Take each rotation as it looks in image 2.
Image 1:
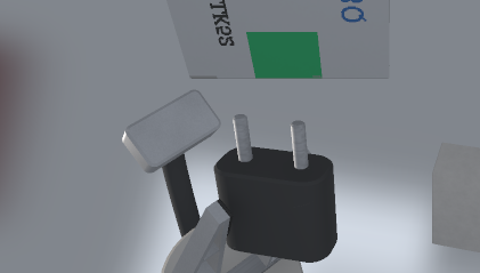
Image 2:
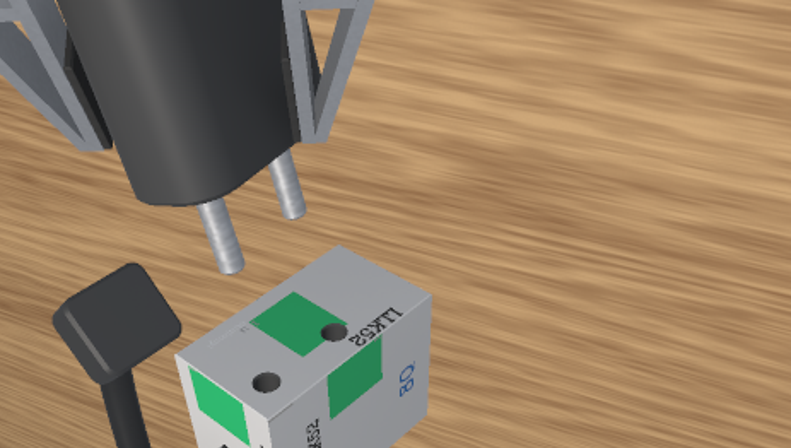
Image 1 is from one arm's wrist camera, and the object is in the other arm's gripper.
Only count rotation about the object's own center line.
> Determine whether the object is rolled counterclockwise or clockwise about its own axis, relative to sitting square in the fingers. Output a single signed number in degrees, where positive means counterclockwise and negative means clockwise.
-31
